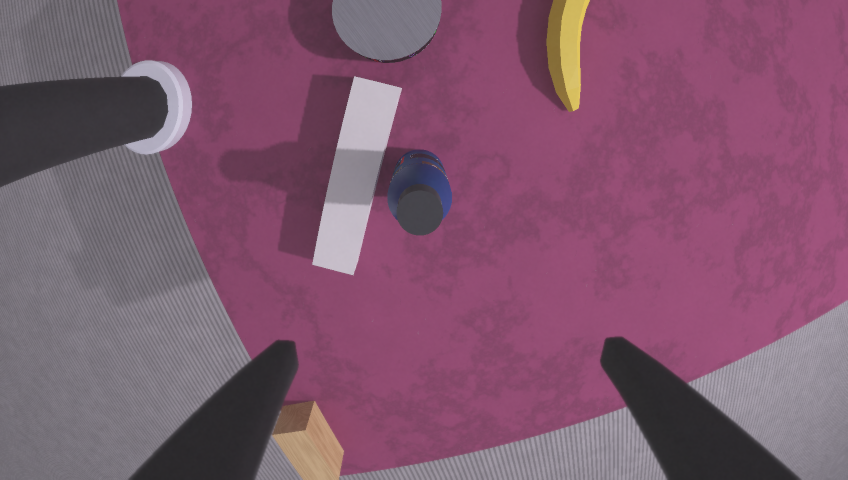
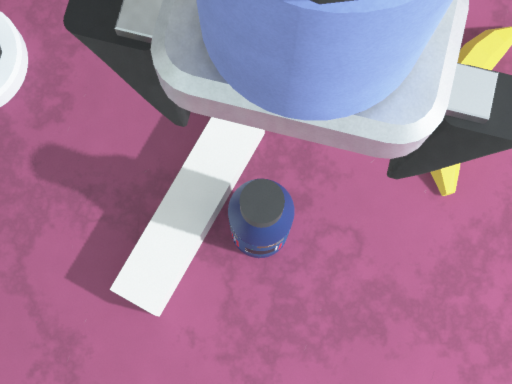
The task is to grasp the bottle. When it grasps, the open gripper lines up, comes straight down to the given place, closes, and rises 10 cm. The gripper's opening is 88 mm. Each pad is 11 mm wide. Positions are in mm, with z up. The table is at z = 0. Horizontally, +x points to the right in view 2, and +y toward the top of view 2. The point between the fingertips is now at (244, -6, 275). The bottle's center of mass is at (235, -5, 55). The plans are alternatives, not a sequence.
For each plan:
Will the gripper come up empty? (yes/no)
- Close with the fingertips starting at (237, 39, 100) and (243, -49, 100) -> no
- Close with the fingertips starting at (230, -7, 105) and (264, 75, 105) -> yes
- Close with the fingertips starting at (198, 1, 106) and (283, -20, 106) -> no
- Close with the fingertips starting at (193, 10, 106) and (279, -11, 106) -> no
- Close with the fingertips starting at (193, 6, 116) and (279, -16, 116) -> no
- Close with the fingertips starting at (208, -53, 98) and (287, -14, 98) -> yes
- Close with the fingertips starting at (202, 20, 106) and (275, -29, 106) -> no
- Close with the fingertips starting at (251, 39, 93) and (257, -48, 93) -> yes
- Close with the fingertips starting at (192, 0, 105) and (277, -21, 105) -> no
